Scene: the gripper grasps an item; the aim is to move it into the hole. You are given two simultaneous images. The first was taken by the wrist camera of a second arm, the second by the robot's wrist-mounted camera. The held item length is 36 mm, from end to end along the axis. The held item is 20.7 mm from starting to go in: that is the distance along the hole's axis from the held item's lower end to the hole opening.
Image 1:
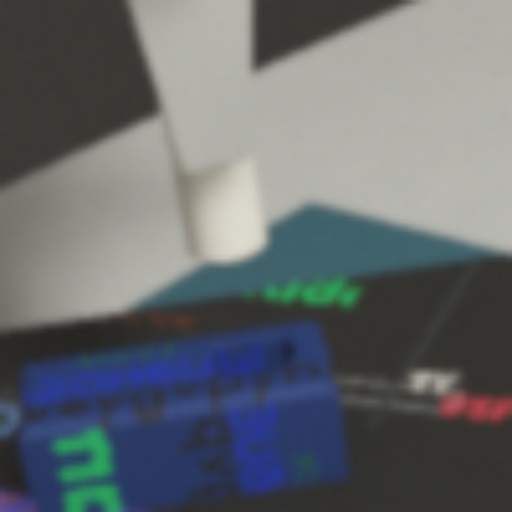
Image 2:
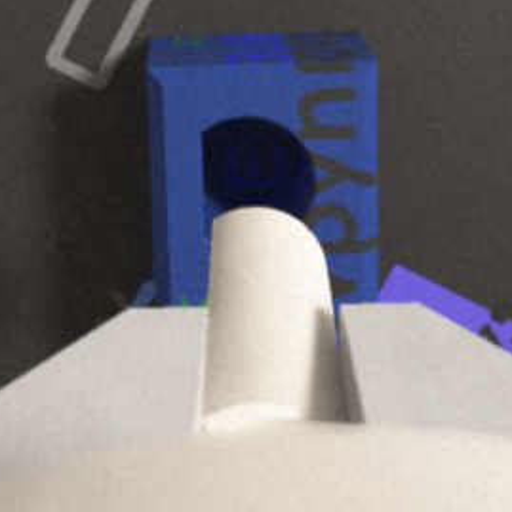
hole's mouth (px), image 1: (251, 353)
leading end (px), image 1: (227, 247)
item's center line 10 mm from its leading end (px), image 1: (217, 191)
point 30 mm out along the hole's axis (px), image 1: (231, 194)
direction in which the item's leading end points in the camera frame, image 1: [0.13, 0.88, 0.46]
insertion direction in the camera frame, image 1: [0.08, 0.87, 0.49]
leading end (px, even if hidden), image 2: (255, 272)
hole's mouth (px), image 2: (245, 184)
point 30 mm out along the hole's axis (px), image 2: (259, 293)
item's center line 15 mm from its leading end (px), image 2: (256, 348)
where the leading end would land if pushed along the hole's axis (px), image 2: (246, 200)
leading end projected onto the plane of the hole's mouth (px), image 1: (241, 355)
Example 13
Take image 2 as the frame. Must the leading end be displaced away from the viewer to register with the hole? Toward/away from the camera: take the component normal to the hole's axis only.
no
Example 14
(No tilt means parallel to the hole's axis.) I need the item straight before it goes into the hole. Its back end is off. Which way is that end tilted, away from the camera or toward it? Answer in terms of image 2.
Away from the camera.
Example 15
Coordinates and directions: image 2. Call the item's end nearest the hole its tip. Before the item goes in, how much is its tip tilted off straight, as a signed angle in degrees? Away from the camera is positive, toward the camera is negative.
-2°
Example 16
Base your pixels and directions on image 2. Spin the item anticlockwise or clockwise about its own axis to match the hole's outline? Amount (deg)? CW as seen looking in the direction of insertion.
0°
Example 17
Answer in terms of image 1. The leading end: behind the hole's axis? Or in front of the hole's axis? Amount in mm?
0.1 mm in front
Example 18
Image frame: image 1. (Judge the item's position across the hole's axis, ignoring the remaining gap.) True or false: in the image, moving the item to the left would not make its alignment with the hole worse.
False
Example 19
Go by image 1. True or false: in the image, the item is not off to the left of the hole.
False
